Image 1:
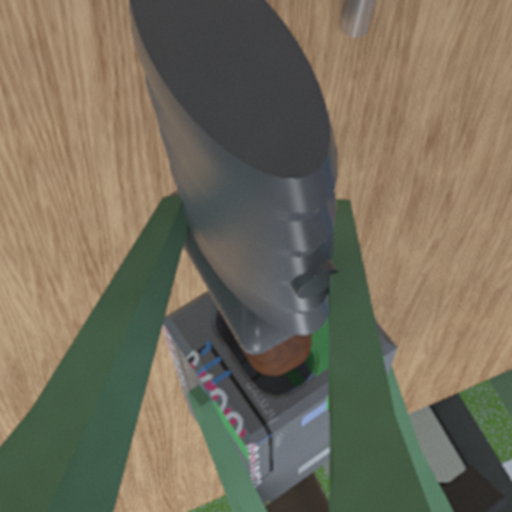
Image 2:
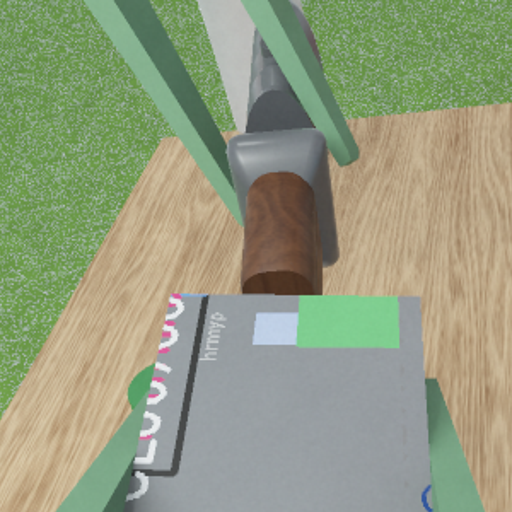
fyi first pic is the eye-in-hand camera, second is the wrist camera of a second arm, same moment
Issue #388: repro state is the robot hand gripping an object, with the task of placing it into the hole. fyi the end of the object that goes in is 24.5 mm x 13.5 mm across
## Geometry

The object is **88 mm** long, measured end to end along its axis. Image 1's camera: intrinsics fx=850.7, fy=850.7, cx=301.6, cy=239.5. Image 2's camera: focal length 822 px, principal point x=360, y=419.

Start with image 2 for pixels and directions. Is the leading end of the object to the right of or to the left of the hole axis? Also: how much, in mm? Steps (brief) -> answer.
Tip at x=283, y=318, hole at x=280, y=361
Gap along the axis ≈ 10.7 mm
Pushed straight in, it lands at x=279, y=361
Its miss has a component of 1.3 px to the left
Scale that way ≈ 5.66 px/mm
Offset = 1.3 / 5.66 = 0.2 mm
Answer: 0.2 mm left

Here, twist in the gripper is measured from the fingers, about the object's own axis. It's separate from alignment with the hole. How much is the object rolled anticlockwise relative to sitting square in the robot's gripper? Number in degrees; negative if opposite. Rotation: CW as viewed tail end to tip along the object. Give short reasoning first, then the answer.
Across its tip, its midline runs from x=248, y=321 to x=317, y=316
Square in the fingers, that would run from x=257, y=334 to x=310, y=303
So it's rolled about 32° anticlockwise
Answer: 32

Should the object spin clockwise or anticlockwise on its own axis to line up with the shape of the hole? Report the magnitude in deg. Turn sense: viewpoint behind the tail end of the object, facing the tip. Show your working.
Across its tip, its midline runs from x=248, y=321 to x=317, y=316
Matched to the hole, that would run from x=248, y=319 to x=317, y=318
So it's rolled about 5° clockwise
Answer: 5° anticlockwise

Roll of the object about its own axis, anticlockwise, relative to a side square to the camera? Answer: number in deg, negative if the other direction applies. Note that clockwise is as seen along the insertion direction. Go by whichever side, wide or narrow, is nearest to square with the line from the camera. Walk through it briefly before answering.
Across its tip, its midline runs from x=248, y=321 to x=317, y=316
Square to the camera, that would run from x=248, y=317 to x=317, y=320
So it's rolled about 10° clockwise
Answer: -10

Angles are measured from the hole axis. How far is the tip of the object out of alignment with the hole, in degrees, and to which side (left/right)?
2 degrees, right
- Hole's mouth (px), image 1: x=264, y=339
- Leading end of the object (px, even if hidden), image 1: x=262, y=321
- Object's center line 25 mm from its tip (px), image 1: x=255, y=272
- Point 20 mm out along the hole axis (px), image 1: x=262, y=302
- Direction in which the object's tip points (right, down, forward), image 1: [0.01, 0.44, 0.90]
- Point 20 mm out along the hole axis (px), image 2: x=287, y=285
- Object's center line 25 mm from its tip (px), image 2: x=285, y=232
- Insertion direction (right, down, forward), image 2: [-0.01, 0.78, -0.62]
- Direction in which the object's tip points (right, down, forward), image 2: [0.04, 0.78, -0.62]
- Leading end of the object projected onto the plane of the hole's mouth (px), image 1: x=263, y=340
